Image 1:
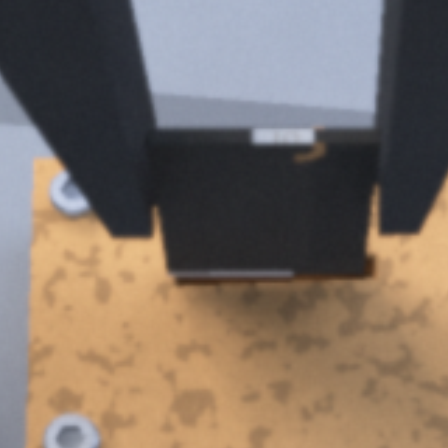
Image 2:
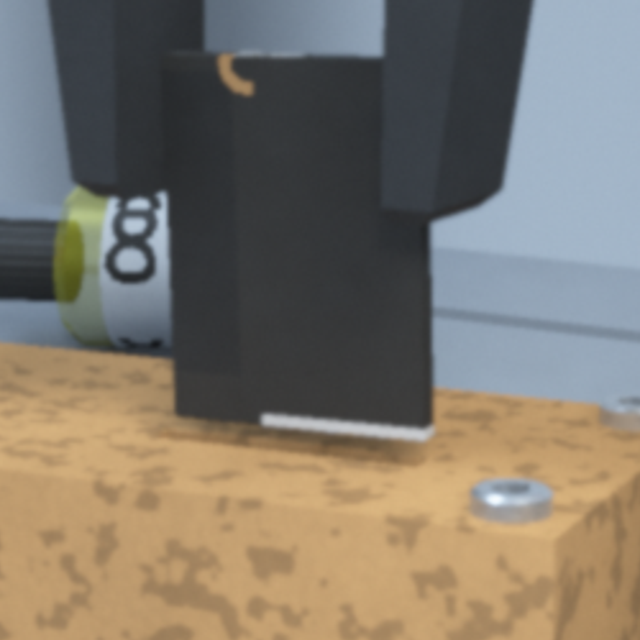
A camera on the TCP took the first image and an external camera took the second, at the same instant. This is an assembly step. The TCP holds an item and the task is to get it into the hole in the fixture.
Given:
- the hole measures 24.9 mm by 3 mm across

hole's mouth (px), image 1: x=275, y=270
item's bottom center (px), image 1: x=265, y=268
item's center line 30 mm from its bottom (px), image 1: x=264, y=145
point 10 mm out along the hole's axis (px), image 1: x=273, y=236
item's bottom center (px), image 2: x=302, y=427
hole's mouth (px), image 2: x=287, y=446
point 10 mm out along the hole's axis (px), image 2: x=287, y=333
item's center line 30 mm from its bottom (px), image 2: x=292, y=79
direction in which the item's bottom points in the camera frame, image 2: [0.02, 0.97, 0.23]
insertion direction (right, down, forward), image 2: [-0.01, 0.98, 0.21]
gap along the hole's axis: 1.8 mm
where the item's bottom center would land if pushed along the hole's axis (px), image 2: x=302, y=447
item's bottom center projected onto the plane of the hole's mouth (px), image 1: x=266, y=273
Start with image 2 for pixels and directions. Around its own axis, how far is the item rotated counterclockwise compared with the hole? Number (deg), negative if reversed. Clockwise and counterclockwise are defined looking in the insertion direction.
-2
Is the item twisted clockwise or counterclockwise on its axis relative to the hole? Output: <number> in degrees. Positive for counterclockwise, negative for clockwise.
-2
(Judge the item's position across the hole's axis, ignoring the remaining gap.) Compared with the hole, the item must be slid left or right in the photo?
Left
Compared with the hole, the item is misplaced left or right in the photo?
Right
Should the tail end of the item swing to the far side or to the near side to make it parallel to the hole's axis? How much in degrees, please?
far side, 1°
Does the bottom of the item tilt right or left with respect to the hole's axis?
right
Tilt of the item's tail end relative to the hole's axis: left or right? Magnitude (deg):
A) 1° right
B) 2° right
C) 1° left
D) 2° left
D
